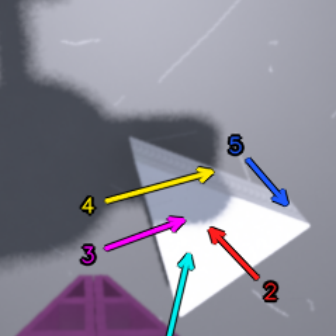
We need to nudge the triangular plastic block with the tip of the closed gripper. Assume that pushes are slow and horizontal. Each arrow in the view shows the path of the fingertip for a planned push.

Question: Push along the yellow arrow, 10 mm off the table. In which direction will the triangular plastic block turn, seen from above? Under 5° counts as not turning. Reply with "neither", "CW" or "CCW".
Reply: CW
